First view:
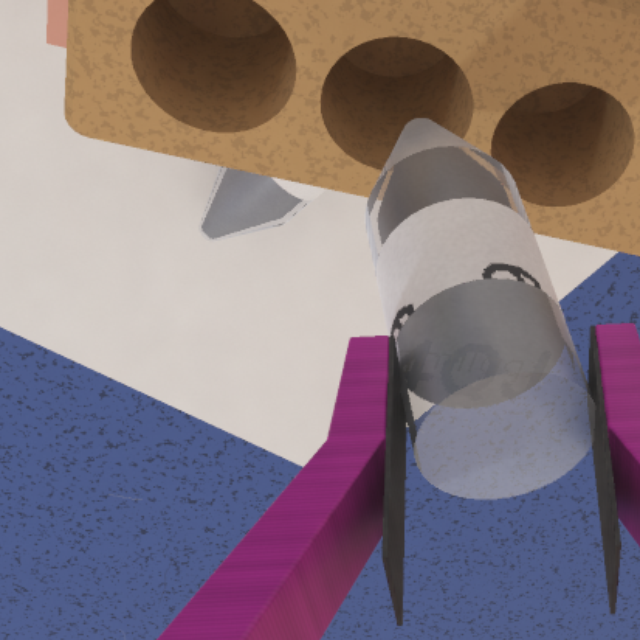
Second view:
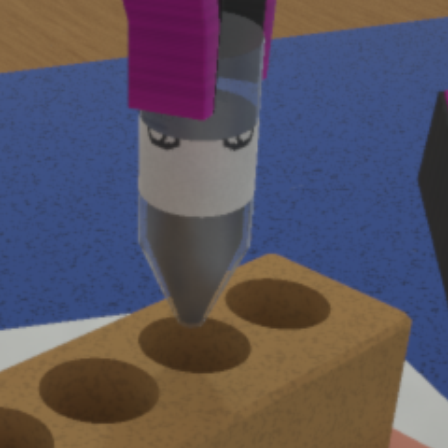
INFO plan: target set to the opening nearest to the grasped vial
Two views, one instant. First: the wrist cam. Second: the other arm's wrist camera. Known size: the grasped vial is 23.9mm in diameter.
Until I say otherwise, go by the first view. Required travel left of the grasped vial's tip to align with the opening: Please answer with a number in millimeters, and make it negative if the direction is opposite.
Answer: +3.5

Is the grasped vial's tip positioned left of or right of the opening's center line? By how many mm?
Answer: right, 3.5 mm

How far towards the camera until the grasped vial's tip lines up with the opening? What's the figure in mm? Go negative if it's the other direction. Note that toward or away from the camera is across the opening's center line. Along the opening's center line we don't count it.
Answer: 0.0

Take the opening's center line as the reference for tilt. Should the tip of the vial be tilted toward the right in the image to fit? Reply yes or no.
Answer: yes

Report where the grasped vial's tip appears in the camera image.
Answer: (420, 133)

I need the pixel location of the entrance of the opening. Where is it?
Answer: (397, 107)

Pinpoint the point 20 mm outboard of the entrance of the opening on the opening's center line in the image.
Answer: (401, 179)

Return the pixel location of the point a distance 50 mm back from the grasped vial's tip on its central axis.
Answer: (479, 342)

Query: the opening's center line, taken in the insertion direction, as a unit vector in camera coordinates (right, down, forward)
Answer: [-0.10, -0.77, 0.63]

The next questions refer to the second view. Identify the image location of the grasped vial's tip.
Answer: (190, 320)

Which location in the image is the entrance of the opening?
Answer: (194, 343)

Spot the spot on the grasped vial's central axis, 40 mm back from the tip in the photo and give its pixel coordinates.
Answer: (197, 161)

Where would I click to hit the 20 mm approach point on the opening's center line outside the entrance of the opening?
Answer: (202, 264)

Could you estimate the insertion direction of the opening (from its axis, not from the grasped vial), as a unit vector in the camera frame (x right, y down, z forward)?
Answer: [-0.06, 0.89, 0.45]

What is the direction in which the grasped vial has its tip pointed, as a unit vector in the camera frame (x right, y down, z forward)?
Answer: [-0.01, 0.84, 0.55]

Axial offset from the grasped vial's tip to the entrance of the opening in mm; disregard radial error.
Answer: 7.7 mm

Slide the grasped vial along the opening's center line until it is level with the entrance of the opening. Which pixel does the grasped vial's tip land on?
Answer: (187, 349)

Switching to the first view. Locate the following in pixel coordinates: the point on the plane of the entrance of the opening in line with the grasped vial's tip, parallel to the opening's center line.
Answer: (418, 107)
